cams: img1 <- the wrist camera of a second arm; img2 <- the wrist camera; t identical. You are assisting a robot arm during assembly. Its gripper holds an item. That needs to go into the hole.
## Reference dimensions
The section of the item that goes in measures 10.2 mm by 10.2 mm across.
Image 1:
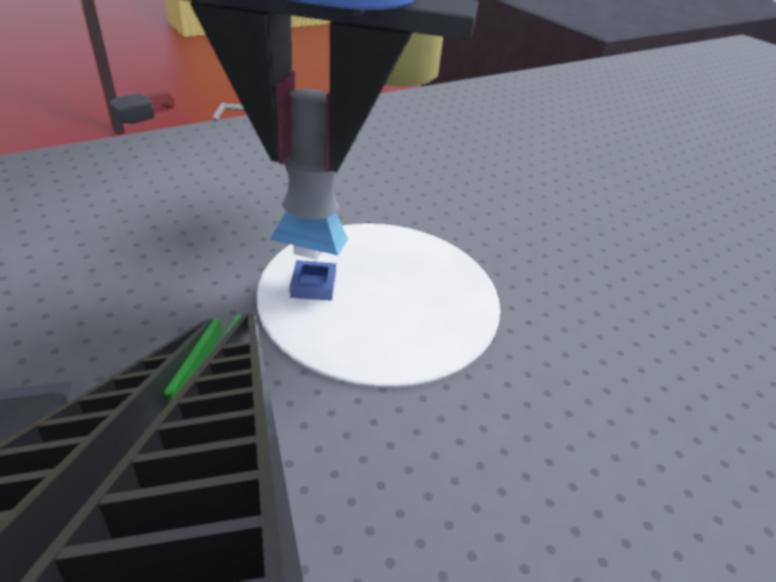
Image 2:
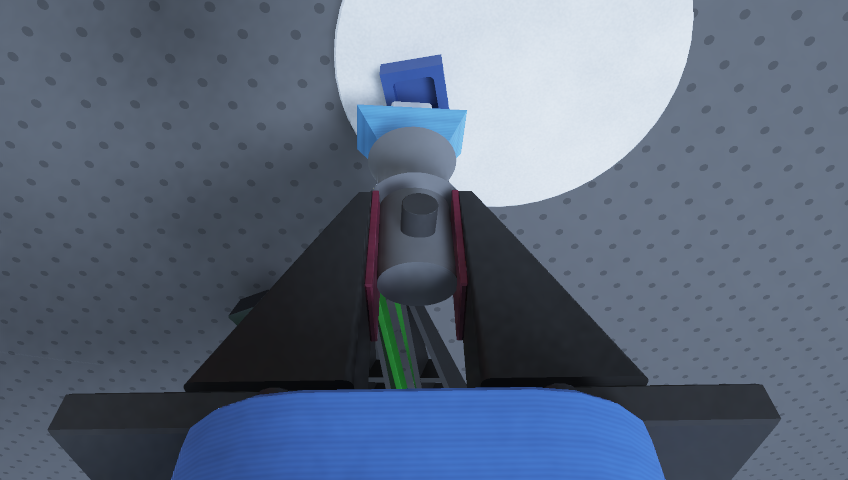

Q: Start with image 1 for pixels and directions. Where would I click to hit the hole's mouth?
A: x=313, y=273

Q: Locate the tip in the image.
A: x=309, y=250

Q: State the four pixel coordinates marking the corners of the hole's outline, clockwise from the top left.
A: x=301, y=264, x=329, y=266, x=326, y=283, x=297, y=281

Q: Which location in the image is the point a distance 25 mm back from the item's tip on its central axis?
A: x=310, y=192

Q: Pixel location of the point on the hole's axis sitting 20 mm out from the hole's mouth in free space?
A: x=313, y=231

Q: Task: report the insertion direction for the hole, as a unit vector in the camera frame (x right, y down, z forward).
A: [-0.08, 0.76, 0.64]

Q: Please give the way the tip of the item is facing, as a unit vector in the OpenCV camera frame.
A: [-0.11, 0.77, 0.63]

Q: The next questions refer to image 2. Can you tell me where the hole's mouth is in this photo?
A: x=416, y=98

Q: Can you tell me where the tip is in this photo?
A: x=410, y=119

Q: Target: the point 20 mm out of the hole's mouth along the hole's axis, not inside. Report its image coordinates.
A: x=417, y=137

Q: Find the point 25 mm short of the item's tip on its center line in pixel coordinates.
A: x=412, y=174

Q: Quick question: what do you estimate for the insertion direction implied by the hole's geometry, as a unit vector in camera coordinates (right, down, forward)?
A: [-0.02, -0.67, 0.74]

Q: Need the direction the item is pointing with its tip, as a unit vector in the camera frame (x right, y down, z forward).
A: [-0.04, -0.66, 0.75]

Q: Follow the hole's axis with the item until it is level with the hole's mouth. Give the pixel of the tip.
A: x=410, y=98

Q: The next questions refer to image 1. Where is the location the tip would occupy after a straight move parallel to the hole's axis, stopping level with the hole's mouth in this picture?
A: x=309, y=273

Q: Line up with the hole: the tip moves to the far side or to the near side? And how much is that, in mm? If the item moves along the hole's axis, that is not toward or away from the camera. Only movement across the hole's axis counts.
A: 0 mm

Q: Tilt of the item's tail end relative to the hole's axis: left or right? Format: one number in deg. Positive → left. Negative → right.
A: -1

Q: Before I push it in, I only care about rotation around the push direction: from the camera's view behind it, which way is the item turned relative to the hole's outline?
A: Clockwise

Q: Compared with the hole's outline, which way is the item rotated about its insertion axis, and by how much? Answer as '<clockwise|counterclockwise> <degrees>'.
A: clockwise 14

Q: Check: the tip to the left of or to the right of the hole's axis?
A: Left

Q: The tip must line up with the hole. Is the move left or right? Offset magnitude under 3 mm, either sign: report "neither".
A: neither

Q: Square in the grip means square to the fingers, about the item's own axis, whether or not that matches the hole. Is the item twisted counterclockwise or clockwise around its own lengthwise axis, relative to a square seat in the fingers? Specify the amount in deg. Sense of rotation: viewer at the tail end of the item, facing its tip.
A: 4° clockwise

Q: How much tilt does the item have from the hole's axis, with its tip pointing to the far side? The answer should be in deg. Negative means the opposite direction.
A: -1

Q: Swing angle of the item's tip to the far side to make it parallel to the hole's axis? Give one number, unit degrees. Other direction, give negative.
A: 1
